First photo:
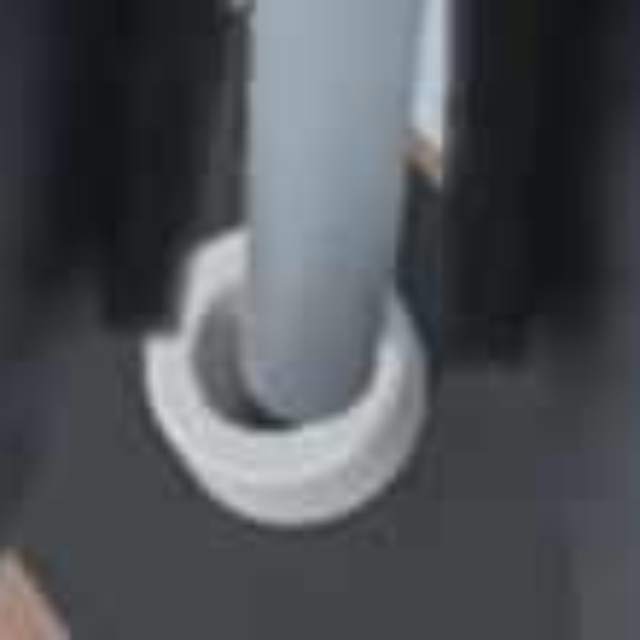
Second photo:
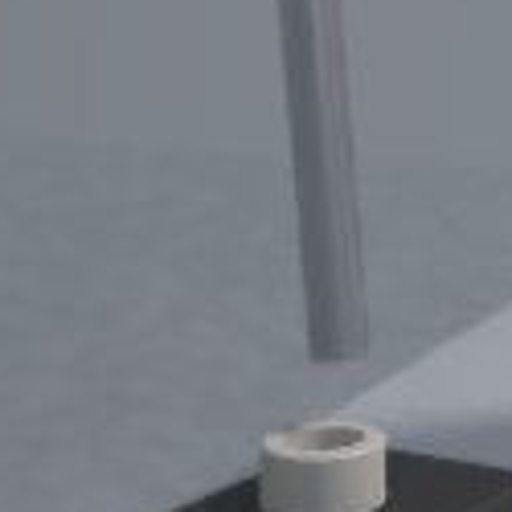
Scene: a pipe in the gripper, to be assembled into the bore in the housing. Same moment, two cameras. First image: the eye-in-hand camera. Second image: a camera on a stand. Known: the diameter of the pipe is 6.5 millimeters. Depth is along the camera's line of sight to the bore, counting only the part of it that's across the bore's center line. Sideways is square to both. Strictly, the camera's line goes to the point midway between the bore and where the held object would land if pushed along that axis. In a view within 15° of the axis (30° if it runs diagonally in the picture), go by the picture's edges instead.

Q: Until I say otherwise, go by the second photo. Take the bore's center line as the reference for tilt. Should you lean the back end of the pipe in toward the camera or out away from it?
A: toward
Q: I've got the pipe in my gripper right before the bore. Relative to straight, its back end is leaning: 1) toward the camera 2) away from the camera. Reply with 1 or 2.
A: 2
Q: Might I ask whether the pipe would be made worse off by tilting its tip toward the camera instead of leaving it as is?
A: Yes
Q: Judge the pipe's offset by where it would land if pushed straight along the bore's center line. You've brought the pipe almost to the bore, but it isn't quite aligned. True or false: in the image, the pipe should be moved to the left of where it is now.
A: True
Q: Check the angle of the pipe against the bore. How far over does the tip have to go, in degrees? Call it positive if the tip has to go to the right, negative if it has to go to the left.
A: -5°
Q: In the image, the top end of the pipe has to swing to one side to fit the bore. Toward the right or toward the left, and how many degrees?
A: Toward the right, 5°
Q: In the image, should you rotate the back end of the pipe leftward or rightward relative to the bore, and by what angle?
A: Rightward, 5°
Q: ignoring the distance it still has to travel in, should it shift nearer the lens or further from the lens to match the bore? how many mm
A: nearer the lens, 4 mm
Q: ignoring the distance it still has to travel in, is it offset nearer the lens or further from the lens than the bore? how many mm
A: further from the lens, 4 mm
